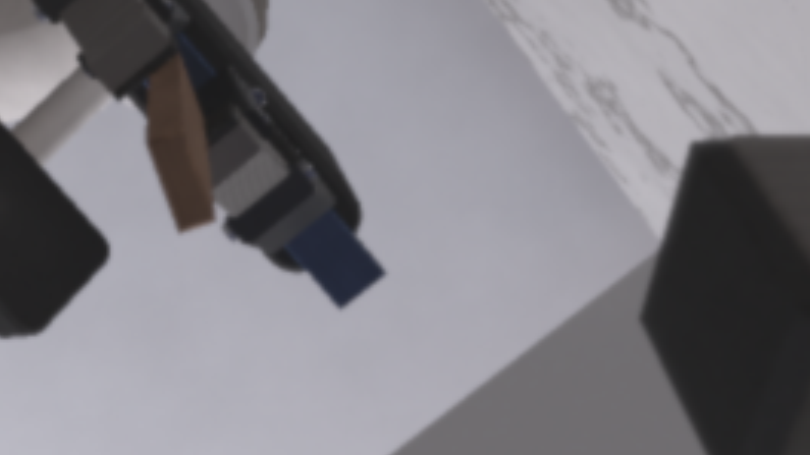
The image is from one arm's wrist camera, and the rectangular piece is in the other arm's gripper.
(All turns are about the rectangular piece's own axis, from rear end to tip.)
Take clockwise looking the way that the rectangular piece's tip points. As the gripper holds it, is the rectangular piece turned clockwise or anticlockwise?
Anticlockwise

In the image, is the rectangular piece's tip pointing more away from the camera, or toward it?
Toward
